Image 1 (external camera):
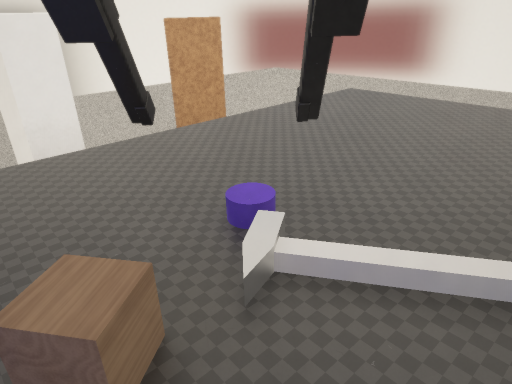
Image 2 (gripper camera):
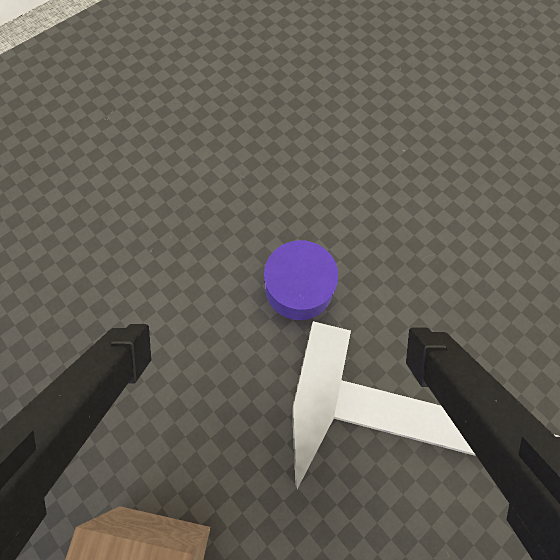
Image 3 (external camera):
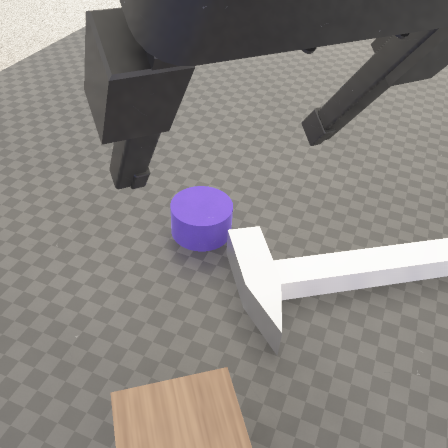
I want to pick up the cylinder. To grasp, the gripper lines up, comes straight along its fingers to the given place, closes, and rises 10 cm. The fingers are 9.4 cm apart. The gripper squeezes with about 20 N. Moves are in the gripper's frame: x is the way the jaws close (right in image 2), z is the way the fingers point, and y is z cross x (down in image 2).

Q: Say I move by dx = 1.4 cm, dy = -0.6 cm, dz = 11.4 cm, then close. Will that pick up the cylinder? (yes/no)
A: yes
